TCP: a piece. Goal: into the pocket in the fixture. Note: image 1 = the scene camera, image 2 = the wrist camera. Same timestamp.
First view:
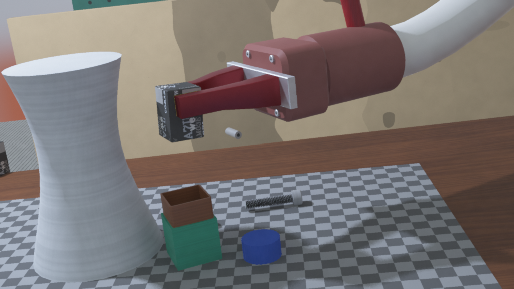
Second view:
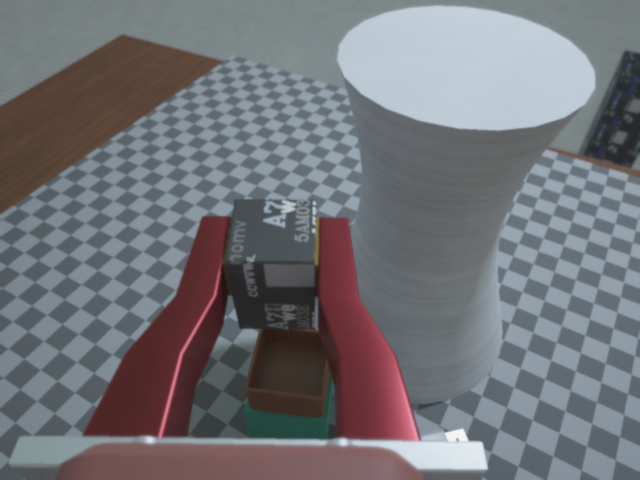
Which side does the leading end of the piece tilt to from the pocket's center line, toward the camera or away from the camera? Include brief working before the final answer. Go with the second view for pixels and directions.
If it were straight, the piece would be seen about 37° from end-on
It's seen about 33° from end-on
Its rear end leans 37 - 33 = 4° toward the camera, so its leading end points away from the camera
Answer: Away

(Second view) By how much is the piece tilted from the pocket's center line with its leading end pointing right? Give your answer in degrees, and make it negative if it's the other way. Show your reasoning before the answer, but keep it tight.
Leading end at (279, 298)
30 mm back along its center line: (273, 239)
If it were straight, that would be at (274, 233)
The difference has a component of 1.1 px left
At about 3.58 px/mm, that's 1.1 / 3.58 = 0.3 mm
Its rear end leans asin(0.3 / 30) = 1° that way, so its leading end points right
Answer: 1

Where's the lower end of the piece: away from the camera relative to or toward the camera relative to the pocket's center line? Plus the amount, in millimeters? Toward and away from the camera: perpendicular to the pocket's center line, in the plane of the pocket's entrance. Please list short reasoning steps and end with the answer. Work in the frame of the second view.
The second view: leading end at (279, 298), pocket at (290, 359)
The first view: leading end at (181, 136), pocket at (185, 195)
Let g be the gap along the axis, d the offset away from the second view's camera, and s the offset to the right in the second view
s ≈ -2.1 mm
In the second view it looks 19.5 mm out along the axis: 0.51 g + 0.86 d + 0.01 s = 19.5
In the first view it looks 39.4 mm out along the axis: 0.93 g - 0.16 d + 0.32 s = 39.4
Solving: g = 42.6 mm, d = -2.6 mm
Answer: Toward, 2.6 mm

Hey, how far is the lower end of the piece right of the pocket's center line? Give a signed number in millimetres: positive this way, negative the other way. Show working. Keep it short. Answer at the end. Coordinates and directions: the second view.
Leading end at (279, 298), pocket at (290, 359)
Gap along the axis ≈ 42.5 mm
Pushed straight in, it lands at (285, 366)
Its miss has a component of 5.5 px left
Scale that way ≈ 2.61 px/mm
Offset = 5.5 / 2.61 = 2.1 mm
Answer: -2.1

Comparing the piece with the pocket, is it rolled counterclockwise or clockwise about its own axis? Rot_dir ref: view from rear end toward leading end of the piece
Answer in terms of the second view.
Counterclockwise

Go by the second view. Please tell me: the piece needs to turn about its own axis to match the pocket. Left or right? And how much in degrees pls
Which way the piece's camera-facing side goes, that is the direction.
Left, 7°
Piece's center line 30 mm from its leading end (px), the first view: (178, 92)
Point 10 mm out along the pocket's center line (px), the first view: (183, 181)
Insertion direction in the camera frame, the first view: [0.10, 0.95, 0.30]
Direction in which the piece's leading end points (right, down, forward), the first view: [0.04, 0.96, 0.27]
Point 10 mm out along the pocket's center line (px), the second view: (289, 345)
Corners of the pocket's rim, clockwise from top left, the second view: (263, 326), (329, 334), (320, 396), (247, 387)
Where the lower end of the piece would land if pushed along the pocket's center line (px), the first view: (189, 194)

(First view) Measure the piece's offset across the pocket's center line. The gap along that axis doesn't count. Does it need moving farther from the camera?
Yes.

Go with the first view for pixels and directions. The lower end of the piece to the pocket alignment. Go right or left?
Left

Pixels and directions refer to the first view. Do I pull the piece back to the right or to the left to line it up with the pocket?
left
